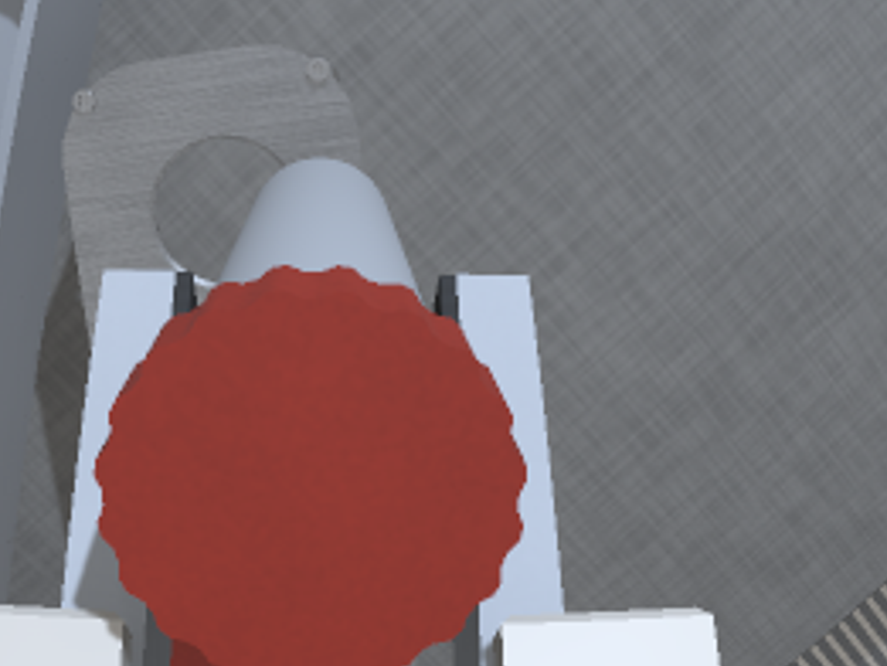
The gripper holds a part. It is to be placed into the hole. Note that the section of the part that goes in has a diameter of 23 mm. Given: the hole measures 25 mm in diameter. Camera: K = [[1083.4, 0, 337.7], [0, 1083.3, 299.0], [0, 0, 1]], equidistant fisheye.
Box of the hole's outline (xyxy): [153, 139, 297, 284]
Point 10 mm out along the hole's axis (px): (217, 219)
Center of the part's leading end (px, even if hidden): (319, 227)

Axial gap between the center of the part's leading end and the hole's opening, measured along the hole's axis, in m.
Unclear when looking along the axis: about 0.0000 to 0.0140 m. A side view would help.
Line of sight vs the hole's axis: 9°

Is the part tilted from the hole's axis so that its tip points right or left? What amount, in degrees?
2° left

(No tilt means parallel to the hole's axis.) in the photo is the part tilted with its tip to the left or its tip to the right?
left
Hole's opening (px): (224, 212)
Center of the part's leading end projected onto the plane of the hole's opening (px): (321, 222)

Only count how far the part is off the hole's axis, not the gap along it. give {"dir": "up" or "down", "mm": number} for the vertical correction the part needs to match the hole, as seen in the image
{"dir": "up", "mm": 1.7}

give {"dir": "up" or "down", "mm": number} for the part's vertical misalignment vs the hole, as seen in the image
{"dir": "down", "mm": 1.7}
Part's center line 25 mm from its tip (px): (318, 255)
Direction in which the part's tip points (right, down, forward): [-0.01, -0.23, 0.97]
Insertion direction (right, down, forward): [0.02, -0.19, 0.98]

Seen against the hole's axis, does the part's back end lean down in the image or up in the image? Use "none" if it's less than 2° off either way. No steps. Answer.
Down

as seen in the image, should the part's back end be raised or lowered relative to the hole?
it should be raised.
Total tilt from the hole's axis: 3°
